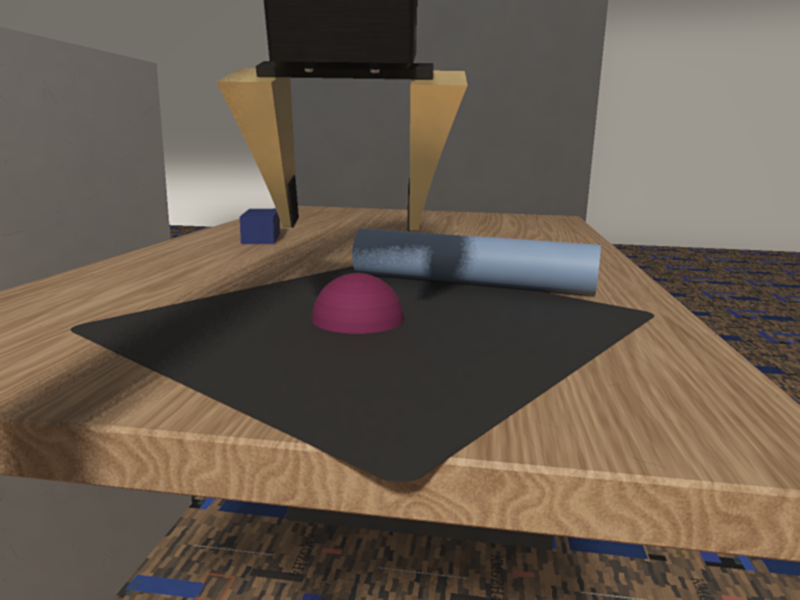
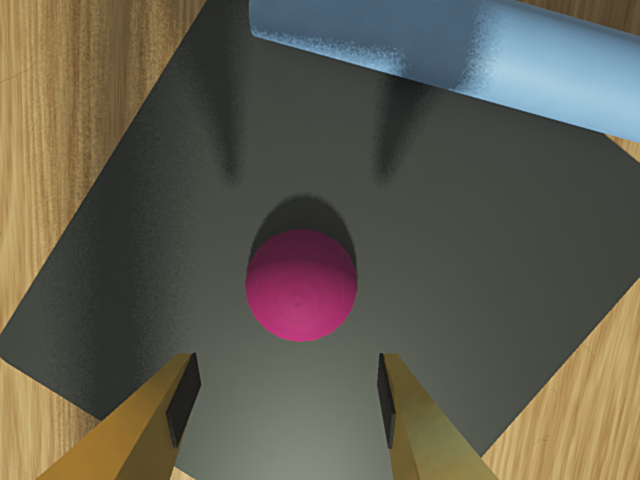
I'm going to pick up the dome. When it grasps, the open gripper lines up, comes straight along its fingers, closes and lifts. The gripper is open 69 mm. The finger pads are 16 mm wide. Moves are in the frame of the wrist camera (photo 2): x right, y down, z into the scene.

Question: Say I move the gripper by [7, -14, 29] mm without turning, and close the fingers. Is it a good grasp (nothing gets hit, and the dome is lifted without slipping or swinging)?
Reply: No

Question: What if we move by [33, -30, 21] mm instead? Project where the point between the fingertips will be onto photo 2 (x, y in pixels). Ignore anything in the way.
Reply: [367, 283]

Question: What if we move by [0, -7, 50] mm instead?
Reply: [296, 321]

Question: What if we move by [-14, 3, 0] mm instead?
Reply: [253, 376]

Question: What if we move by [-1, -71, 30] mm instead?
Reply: [291, 194]
